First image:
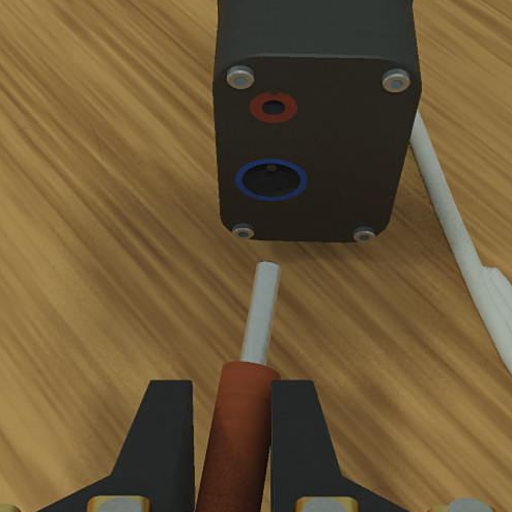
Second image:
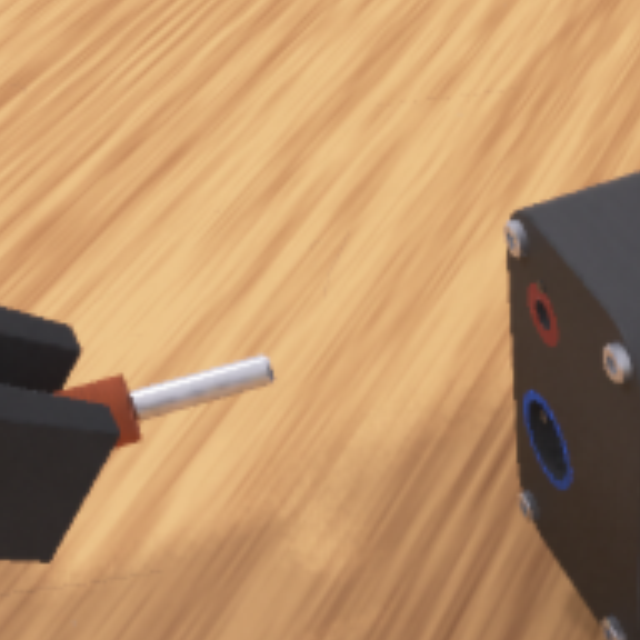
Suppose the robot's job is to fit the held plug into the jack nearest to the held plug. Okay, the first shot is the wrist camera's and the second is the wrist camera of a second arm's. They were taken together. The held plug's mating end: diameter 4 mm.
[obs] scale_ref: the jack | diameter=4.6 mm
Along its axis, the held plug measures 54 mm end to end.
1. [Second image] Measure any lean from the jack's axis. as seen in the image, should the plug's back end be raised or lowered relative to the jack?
it should be lowered.
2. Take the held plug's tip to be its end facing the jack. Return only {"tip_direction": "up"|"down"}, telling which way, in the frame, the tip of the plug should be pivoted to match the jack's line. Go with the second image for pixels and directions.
{"tip_direction": "up"}
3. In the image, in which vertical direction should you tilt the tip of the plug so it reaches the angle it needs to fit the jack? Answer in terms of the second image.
Up
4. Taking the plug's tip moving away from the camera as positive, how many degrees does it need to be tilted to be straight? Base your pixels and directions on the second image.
8°
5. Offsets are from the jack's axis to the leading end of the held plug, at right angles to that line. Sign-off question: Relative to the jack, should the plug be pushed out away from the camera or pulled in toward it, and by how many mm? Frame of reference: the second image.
Out away from the camera, 4 mm
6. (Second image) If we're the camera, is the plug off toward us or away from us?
toward us
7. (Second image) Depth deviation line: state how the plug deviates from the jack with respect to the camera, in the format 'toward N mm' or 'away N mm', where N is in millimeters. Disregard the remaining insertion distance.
toward 4 mm
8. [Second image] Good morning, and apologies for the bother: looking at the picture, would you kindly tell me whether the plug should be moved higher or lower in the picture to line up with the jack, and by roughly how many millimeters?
Lower, by 5 mm
